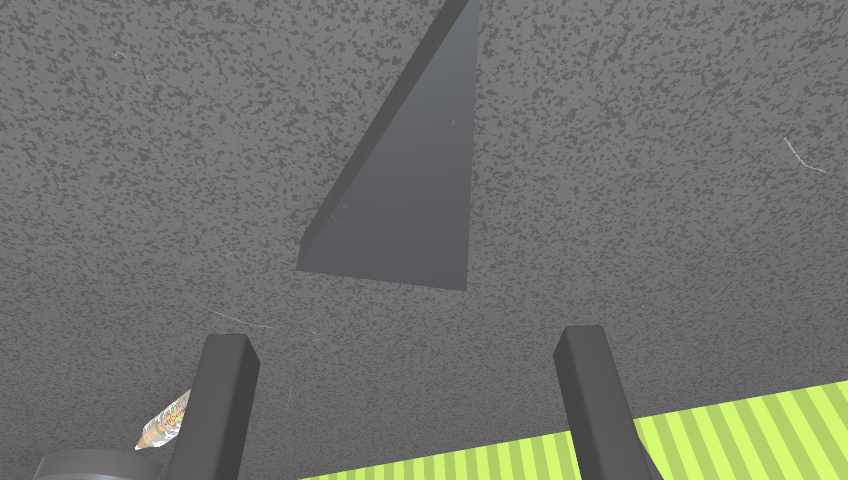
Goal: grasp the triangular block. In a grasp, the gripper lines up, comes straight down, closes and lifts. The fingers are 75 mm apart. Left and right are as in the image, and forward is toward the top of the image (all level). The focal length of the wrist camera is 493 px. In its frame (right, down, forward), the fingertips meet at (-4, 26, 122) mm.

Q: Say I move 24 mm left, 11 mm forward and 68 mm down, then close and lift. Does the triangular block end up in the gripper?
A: No

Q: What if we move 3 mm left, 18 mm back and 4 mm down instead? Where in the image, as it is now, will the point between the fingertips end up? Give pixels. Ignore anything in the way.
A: (397, 363)

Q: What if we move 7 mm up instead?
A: (408, 370)
